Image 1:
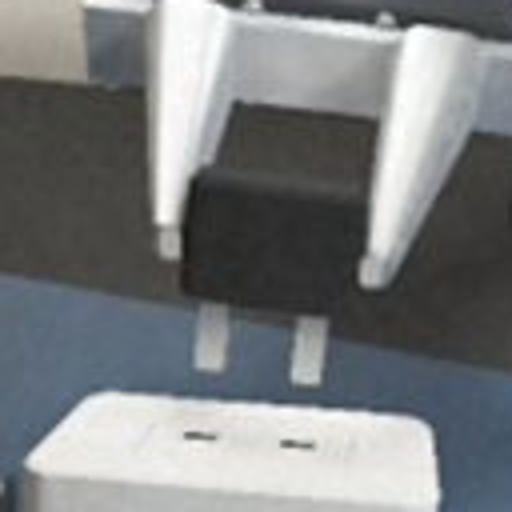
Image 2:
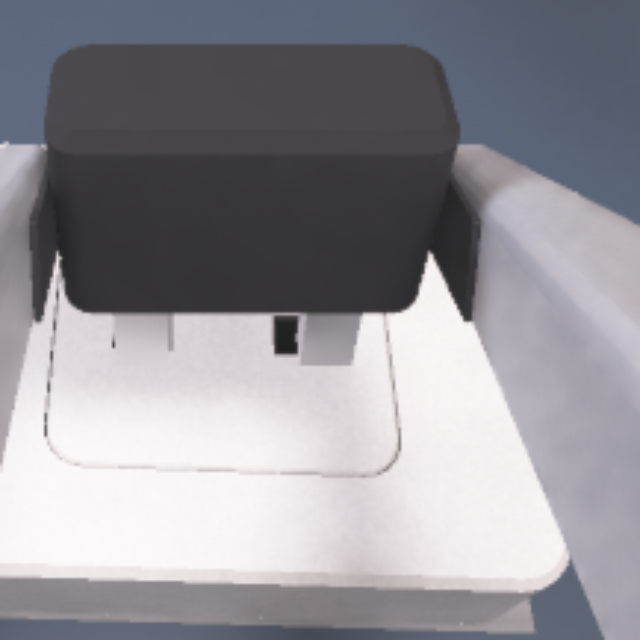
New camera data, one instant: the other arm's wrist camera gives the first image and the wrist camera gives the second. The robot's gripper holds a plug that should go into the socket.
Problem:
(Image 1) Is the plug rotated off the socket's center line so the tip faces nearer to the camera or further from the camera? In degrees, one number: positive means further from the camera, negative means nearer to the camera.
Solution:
10
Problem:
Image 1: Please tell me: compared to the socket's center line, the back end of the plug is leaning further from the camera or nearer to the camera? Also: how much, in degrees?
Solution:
nearer, 10°
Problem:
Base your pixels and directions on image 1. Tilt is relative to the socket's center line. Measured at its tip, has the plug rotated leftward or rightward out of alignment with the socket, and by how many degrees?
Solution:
Leftward, 3°
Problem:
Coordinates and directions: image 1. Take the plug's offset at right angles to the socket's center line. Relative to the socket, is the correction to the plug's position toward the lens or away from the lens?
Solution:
Toward the lens
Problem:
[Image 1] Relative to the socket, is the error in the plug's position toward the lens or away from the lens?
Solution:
Away from the lens
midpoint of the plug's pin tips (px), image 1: x=257, y=373
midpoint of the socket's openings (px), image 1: x=249, y=440
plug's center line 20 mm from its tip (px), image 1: x=267, y=290
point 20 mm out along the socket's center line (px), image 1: x=253, y=353
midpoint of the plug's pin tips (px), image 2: x=233, y=353
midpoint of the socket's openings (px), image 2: x=222, y=332
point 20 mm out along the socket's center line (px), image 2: x=239, y=264
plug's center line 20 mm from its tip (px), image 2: x=239, y=251
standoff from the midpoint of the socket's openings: 13.4 mm
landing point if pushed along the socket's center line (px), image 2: x=222, y=394
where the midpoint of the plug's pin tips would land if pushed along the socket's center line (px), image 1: x=254, y=430
